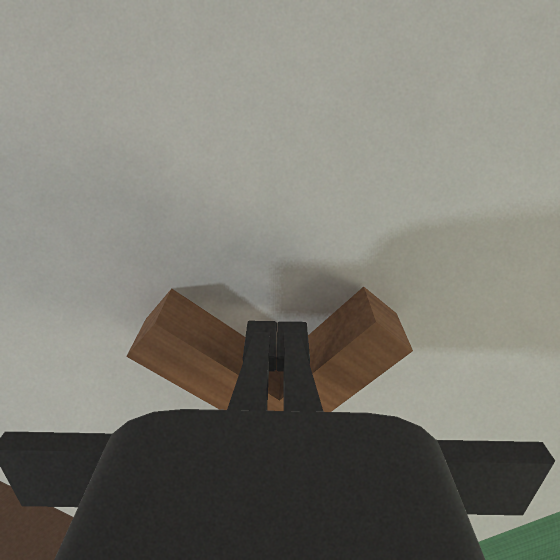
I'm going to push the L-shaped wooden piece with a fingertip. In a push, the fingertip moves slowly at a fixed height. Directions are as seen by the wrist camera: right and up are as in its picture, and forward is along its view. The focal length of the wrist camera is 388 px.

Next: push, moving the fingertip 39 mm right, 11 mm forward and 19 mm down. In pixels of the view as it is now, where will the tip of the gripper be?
(371, 370)

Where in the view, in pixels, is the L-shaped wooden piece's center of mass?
(272, 364)

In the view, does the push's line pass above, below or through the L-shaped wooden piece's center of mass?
Above it

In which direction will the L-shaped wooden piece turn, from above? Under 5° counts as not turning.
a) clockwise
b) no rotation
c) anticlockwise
a
